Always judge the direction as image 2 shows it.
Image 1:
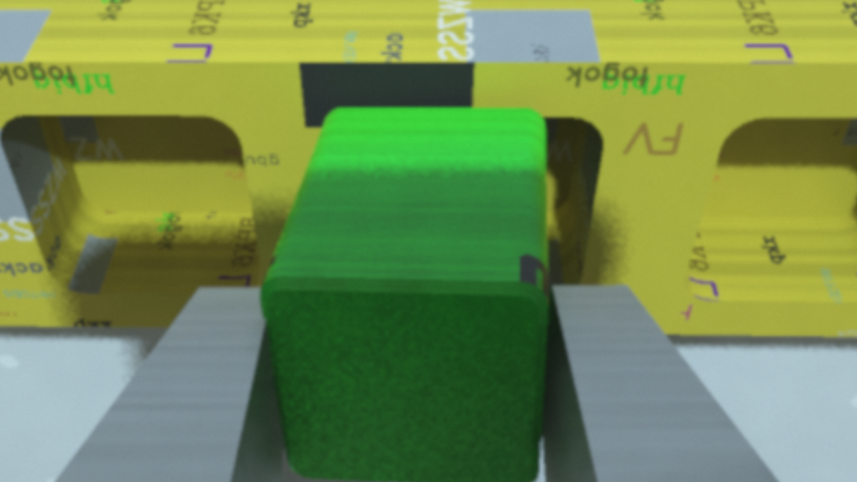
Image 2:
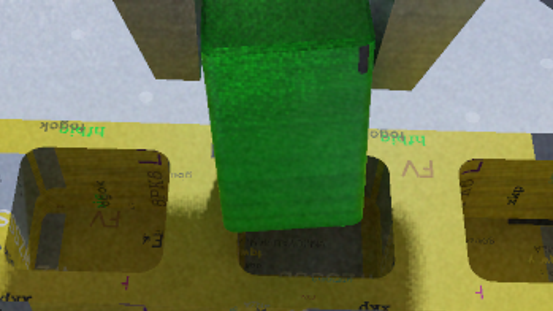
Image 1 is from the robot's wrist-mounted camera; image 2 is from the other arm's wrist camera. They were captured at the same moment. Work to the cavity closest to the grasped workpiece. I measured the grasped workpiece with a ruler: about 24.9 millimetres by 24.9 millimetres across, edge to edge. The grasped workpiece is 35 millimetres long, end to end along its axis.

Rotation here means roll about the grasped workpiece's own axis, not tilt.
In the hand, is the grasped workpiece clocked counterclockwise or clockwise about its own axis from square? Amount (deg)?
2 degrees counterclockwise
